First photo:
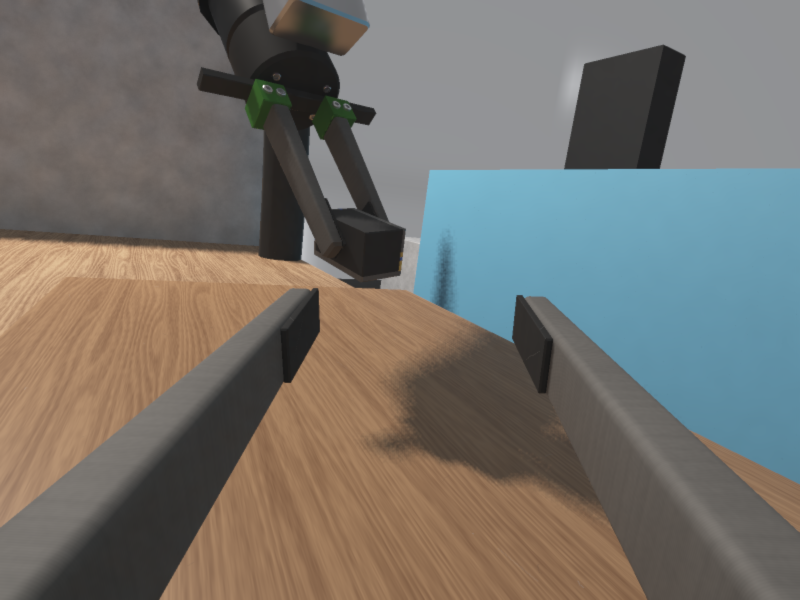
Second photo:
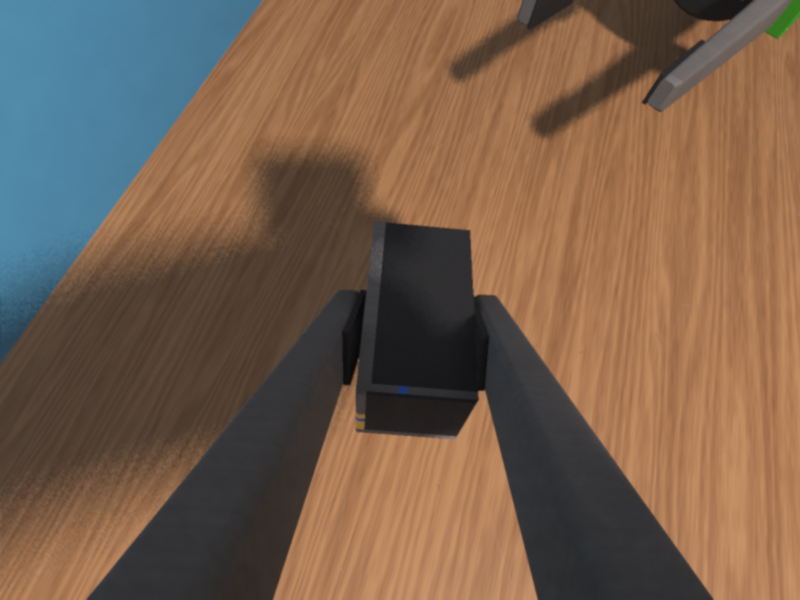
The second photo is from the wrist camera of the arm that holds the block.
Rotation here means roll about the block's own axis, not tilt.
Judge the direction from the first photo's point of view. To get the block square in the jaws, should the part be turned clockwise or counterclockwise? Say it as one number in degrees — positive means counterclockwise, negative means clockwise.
-5
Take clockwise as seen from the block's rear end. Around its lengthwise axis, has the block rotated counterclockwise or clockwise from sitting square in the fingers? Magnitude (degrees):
5° clockwise
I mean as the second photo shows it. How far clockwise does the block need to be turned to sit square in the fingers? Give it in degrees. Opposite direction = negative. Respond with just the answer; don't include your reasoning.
-5
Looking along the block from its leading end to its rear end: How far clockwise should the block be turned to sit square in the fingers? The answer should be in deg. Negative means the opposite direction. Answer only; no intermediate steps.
5
